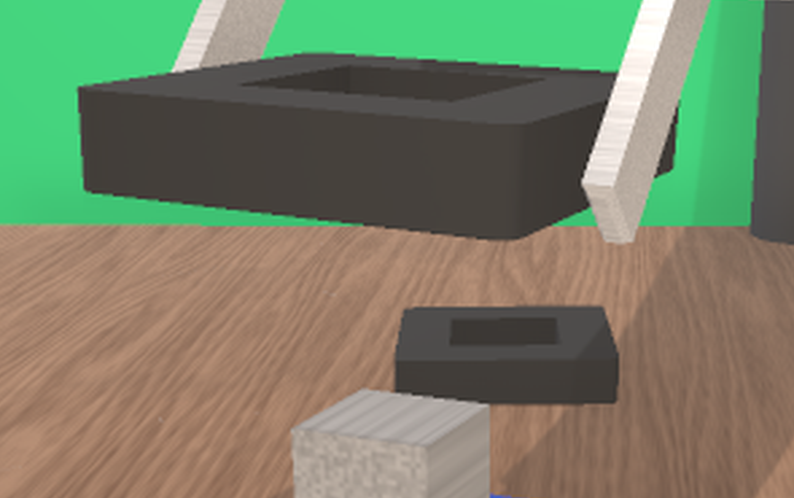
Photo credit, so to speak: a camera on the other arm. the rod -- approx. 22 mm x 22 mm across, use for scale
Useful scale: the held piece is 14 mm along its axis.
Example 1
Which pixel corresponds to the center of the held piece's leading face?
(394, 179)
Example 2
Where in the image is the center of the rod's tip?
(392, 416)
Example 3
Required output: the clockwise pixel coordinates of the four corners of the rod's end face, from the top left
(291, 428), (362, 388), (489, 404), (425, 447)
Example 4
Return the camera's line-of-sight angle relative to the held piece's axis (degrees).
81°
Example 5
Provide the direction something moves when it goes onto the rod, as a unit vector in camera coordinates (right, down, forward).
[0.03, 0.93, 0.38]
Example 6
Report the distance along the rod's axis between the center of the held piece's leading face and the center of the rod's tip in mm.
33.8 mm
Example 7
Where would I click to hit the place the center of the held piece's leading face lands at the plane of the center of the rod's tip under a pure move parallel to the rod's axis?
(400, 403)
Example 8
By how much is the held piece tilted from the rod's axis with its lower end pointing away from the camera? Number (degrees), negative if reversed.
1
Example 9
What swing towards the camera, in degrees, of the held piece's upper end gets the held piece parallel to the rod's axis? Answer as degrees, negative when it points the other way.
-1
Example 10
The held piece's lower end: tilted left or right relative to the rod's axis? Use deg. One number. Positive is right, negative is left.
-2
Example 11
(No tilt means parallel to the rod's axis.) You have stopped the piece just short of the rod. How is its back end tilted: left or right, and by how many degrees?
Right, 2°
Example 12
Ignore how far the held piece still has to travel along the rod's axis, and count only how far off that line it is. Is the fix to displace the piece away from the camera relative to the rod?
No
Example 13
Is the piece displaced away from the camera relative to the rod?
Yes
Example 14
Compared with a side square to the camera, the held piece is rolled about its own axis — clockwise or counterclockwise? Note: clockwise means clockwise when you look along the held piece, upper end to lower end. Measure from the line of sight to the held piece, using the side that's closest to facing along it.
clockwise
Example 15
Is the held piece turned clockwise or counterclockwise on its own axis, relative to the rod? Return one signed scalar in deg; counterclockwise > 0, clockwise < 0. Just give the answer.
0
